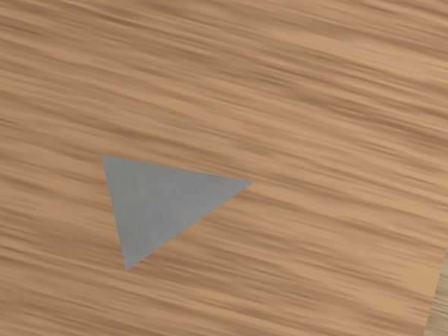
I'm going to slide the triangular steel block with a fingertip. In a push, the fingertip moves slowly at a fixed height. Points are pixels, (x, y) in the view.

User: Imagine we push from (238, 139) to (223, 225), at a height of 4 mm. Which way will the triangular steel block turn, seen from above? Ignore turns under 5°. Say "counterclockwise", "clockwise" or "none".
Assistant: clockwise
